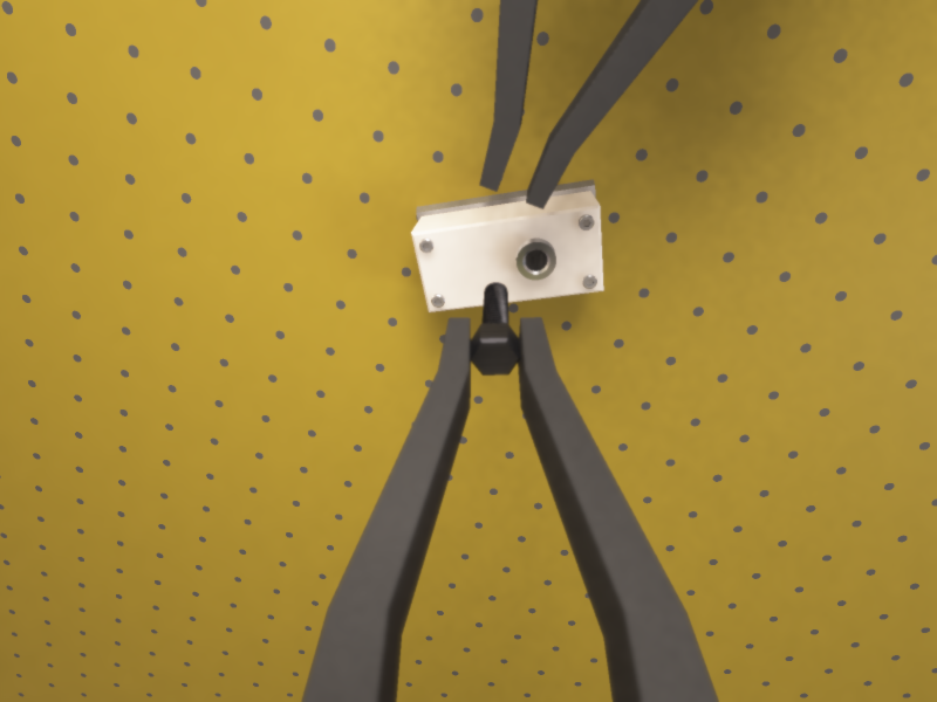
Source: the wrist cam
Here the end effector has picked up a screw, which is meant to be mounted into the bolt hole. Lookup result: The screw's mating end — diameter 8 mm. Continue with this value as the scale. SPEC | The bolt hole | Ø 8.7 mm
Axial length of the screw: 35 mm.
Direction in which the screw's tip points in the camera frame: [0.06, -0.60, 0.80]
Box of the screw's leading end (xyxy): [484, 281, 507, 302]
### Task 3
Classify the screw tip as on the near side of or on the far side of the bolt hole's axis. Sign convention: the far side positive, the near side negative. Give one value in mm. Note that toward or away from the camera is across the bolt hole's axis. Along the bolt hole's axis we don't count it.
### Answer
-3.0
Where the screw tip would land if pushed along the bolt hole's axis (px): [498, 255]
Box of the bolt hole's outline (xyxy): [525, 250, 547, 272]
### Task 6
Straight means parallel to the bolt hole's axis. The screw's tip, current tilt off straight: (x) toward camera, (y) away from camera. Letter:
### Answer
x
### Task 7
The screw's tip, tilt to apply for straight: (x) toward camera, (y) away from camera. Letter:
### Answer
y
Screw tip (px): [496, 292]
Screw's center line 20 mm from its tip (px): [495, 326]
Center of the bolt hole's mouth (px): [536, 261]
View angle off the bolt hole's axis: 19°
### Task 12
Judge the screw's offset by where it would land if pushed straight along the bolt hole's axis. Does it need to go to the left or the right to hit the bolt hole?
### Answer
right
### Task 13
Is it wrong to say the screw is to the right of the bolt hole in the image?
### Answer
Yes
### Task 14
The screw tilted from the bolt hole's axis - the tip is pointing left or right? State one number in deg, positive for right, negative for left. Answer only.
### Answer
-1
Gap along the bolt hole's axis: 37.5 mm
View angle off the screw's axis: 30°
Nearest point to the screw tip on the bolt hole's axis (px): [541, 299]
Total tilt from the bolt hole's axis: 8°
